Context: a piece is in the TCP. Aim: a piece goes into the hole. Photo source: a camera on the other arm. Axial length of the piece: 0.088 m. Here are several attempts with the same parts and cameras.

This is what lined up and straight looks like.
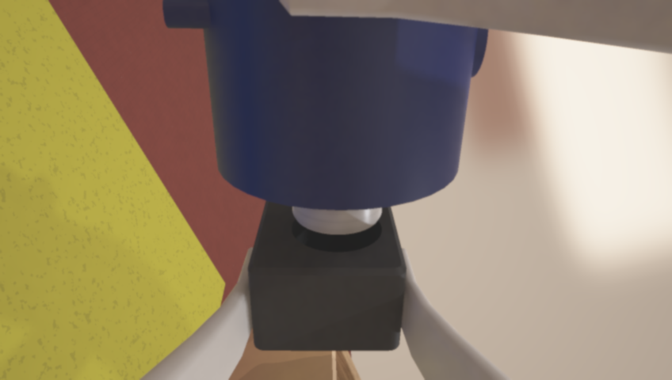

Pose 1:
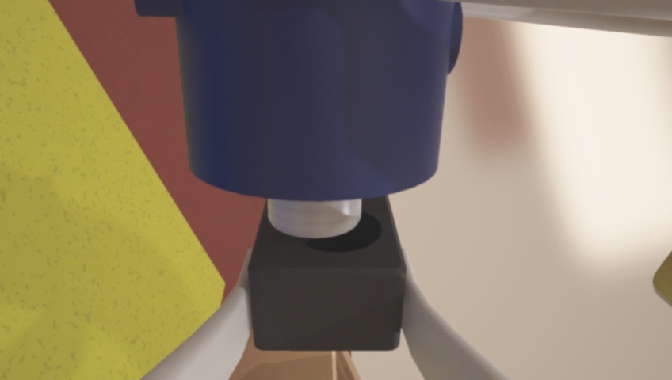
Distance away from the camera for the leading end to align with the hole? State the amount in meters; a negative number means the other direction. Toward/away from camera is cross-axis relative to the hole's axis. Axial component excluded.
0.0043

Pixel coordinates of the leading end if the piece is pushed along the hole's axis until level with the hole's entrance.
(314, 235)

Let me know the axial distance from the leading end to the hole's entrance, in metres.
0.0051 m

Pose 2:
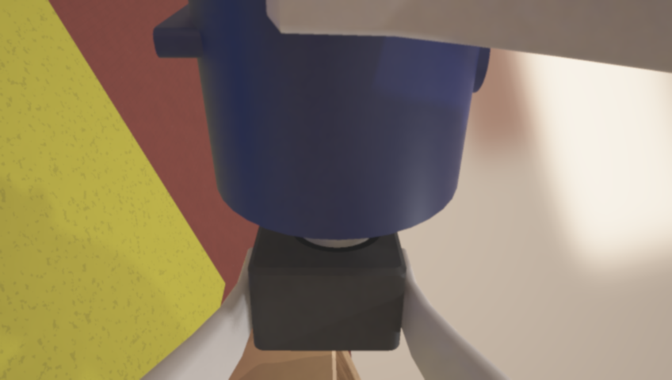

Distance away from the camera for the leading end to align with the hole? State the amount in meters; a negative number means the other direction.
0.0001

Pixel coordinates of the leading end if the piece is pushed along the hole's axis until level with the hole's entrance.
(336, 227)

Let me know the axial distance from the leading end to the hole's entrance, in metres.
0.0019 m

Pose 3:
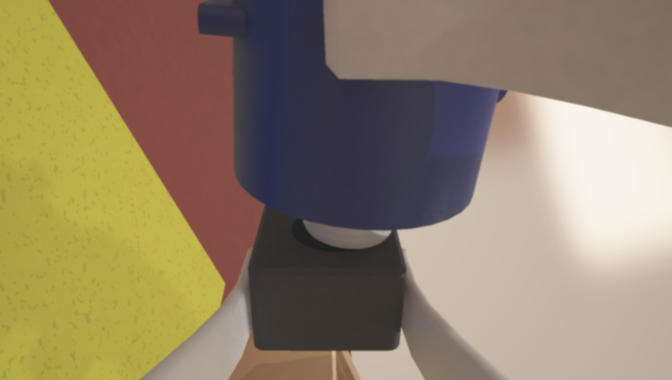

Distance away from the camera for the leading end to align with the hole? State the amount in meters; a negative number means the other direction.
0.0012

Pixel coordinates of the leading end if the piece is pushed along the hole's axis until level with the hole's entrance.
(347, 229)

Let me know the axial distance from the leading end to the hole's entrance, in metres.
0.0013 m

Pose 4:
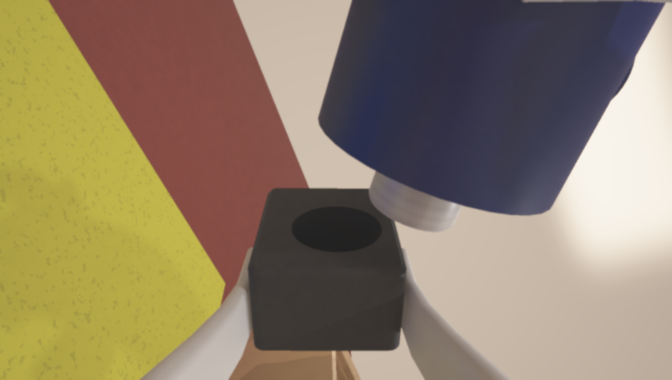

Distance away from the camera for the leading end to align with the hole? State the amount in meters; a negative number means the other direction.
0.0002

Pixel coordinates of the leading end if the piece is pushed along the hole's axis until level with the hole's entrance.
(408, 232)

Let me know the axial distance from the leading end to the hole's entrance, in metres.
0.0071 m

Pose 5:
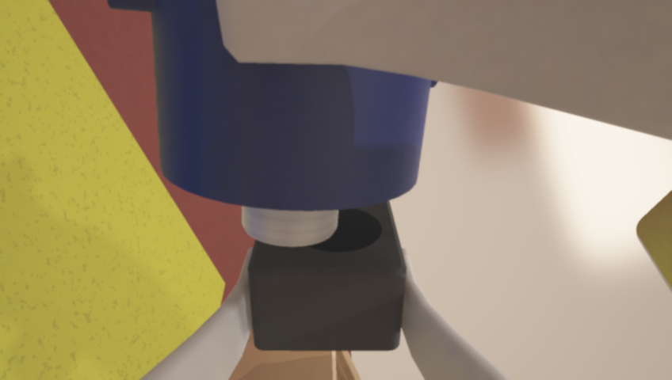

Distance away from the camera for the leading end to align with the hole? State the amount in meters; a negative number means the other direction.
0.0075

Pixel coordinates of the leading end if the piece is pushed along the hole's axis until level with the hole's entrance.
(290, 242)

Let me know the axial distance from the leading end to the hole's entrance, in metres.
0.0049 m

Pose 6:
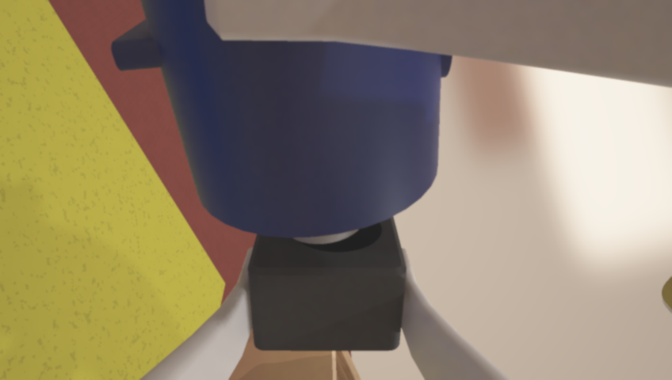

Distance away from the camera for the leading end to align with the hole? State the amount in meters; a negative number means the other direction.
-0.0003

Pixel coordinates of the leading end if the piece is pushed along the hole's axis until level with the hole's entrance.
(323, 226)

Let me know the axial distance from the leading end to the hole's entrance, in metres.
0.0028 m

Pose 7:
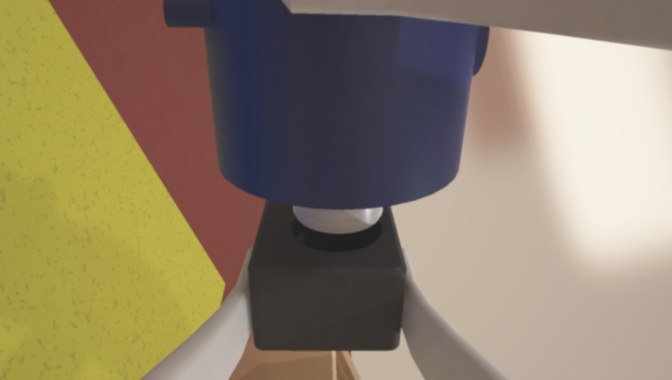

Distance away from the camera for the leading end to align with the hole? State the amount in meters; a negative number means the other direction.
-0.0001

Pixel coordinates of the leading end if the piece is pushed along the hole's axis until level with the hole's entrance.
(337, 227)

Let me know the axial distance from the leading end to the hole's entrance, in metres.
0.0046 m
